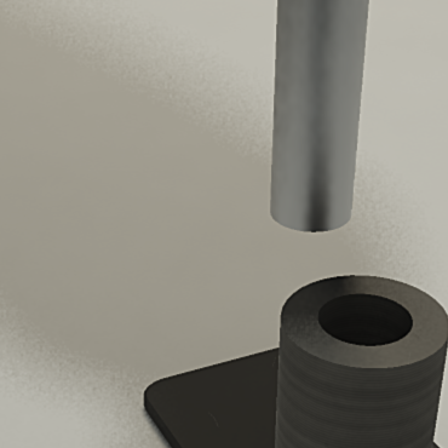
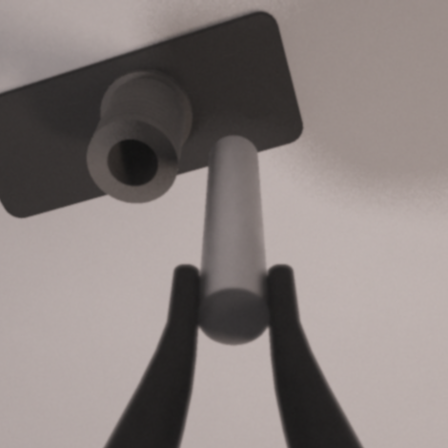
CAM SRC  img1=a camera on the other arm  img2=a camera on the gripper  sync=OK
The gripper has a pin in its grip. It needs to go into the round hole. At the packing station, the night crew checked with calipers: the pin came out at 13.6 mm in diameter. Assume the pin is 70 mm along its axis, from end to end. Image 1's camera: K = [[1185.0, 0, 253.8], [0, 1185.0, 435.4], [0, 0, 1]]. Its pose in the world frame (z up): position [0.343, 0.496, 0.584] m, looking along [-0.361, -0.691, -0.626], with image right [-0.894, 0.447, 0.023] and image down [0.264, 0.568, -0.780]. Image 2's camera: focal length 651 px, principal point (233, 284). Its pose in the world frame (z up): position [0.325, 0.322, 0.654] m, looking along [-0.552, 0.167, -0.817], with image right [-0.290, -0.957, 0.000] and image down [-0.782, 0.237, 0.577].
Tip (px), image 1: (310, 212)
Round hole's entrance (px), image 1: (365, 319)
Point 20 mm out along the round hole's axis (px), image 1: (376, 198)
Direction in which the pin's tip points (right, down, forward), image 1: [-0.02, 0.78, 0.63]
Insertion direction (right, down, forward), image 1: [-0.02, 0.78, 0.63]
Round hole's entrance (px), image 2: (132, 163)
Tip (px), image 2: (233, 159)
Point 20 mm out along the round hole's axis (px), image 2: (122, 196)
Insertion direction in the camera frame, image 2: [0.00, -0.58, 0.82]
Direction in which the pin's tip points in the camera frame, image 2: [0.00, -0.58, 0.82]
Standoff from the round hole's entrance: 3.1 mm
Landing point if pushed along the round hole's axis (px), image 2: (233, 154)
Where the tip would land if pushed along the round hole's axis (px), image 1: (309, 229)
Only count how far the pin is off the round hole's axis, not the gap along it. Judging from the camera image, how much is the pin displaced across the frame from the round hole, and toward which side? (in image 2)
27.1 mm toward the right
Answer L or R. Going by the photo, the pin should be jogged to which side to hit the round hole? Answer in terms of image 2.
L
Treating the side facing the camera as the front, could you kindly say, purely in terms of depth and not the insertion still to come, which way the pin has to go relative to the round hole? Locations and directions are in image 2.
Toward the back
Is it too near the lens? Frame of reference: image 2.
Yes
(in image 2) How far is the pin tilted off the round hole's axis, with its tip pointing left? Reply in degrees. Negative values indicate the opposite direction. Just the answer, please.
0
